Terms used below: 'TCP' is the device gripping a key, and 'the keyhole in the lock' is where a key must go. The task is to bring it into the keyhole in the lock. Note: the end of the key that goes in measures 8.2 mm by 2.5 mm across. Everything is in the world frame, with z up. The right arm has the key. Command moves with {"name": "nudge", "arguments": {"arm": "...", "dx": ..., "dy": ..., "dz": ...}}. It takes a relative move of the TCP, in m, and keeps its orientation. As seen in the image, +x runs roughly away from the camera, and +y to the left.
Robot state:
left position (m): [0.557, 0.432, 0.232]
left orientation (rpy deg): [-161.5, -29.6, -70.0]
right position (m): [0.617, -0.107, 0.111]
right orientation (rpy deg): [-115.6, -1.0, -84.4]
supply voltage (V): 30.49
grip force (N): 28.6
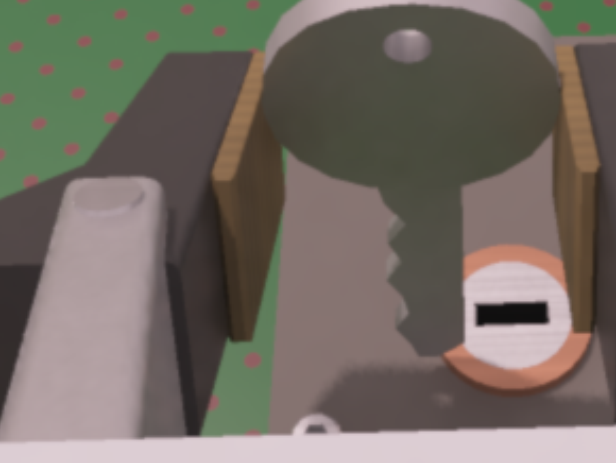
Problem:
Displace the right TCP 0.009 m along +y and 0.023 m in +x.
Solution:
{"name": "nudge", "arguments": {"arm": "right", "dx": 0.023, "dy": 0.009, "dz": 0.000}}

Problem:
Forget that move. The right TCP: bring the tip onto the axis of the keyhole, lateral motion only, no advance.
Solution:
{"name": "nudge", "arguments": {"arm": "right", "dx": 0.007, "dy": -0.009, "dz": 0.000}}
